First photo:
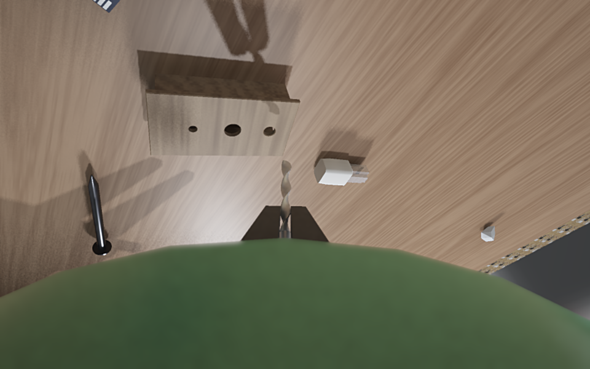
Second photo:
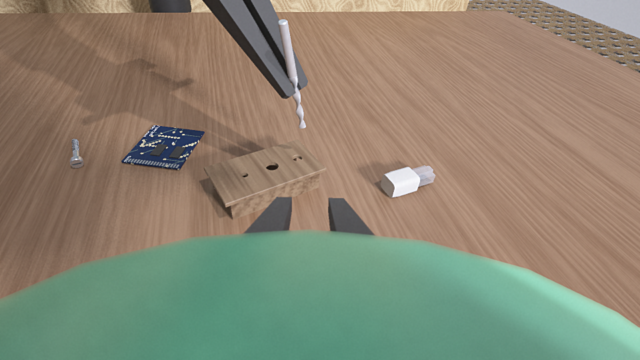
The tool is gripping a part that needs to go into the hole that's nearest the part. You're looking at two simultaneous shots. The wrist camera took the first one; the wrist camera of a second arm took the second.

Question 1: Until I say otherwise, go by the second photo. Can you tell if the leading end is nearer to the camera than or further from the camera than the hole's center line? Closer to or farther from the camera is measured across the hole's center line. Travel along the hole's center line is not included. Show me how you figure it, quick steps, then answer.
The second photo: leading end at [302, 127], hole at [297, 157]
The first photo: leading end at [286, 162], hole at [269, 131]
Let g be the gap along the axis, d the offset away from the second photo's camera, and s the offset to the right in the second photo
s ≈ 2.6 mm
In the second photo it looks 19.4 mm out along the axis: 0.79 g + 0.61 d = 19.4
In the first photo it looks 16.0 mm out along the axis: 0.7 g - 0.42 d + 0.58 s = 16.0
Solving: g = 22.4 mm, d = 2.8 mm
Answer: further
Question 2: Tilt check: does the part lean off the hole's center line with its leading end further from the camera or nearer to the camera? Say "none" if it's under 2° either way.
further
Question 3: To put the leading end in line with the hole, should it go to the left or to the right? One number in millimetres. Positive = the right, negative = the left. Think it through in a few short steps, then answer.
Leading end at [302, 127], hole at [297, 157]
Gap along the axis ≈ 22.3 mm
Pushed straight in, it lands at [301, 155]
Its miss has a component of 3.9 px to the right
Scale that way ≈ 1.5 px/mm
Offset = 3.9 / 1.5 = 2.6 mm
Answer: -2.6
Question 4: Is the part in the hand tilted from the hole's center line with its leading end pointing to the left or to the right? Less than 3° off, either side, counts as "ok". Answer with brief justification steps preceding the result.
Leading end at [302, 127]
50 mm back along its center line: [288, 55]
If it were straight, that would be at [305, 48]
The difference has a component of 16.2 px to the left
At about 1.9 px/mm, that's 16.2 / 1.9 = 8.5 mm
Its rear end leans asin(8.5 / 50) = 10° that way, so its leading end points to the right
Answer: right
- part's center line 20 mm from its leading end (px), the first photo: [285, 197]
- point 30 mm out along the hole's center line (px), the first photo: [281, 176]
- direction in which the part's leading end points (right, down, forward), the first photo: [0.00, -0.79, 0.61]
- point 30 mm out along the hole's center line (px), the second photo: [298, 118]
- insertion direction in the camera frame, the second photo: [-0.07, 0.76, 0.65]
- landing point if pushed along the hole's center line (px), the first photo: [277, 130]
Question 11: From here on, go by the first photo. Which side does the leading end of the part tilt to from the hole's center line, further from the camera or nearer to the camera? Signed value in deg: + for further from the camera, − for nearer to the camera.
3
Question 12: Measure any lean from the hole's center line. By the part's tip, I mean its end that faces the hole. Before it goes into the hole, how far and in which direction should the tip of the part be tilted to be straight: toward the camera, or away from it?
3° toward the camera
